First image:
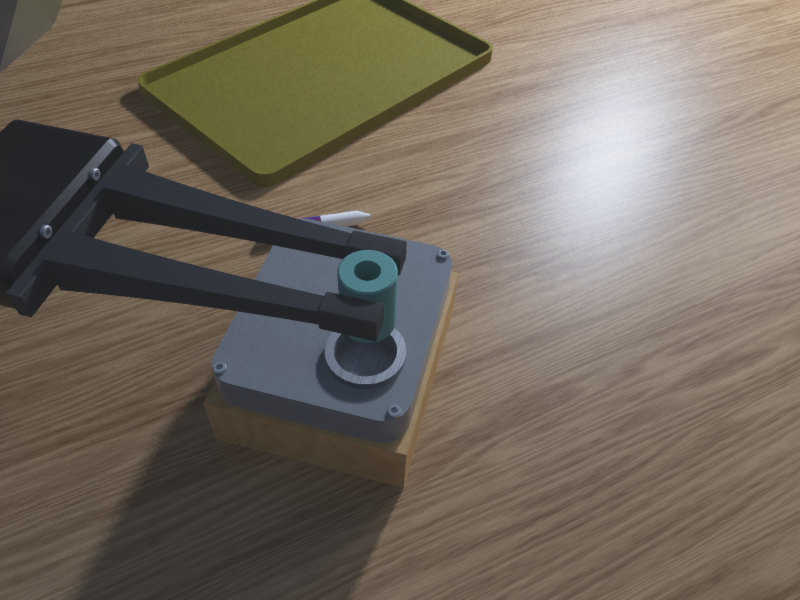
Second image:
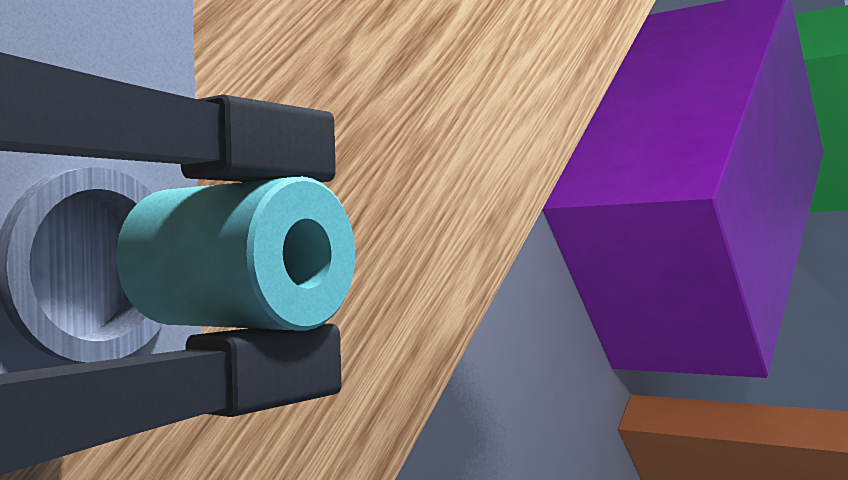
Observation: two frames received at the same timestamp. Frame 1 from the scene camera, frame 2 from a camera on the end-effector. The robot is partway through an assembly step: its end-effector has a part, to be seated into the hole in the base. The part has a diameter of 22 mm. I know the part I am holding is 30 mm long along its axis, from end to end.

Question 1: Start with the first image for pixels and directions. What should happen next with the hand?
It's lined up and straight, so guide it straight in.
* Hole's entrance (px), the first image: (365, 349)
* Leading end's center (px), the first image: (368, 320)
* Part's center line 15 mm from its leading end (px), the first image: (367, 296)
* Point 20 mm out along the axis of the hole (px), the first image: (365, 320)
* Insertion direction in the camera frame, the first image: [-0.03, 0.64, 0.77]
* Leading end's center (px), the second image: (175, 257)
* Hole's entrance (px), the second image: (101, 264)
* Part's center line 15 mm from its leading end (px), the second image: (238, 255)
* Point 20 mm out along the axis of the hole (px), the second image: (175, 263)
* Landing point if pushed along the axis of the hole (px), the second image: (106, 259)
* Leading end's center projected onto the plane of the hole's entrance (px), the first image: (368, 348)
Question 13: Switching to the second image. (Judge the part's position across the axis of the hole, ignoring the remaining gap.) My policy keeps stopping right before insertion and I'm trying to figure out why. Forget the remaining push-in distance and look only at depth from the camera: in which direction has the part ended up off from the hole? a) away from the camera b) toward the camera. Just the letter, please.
a
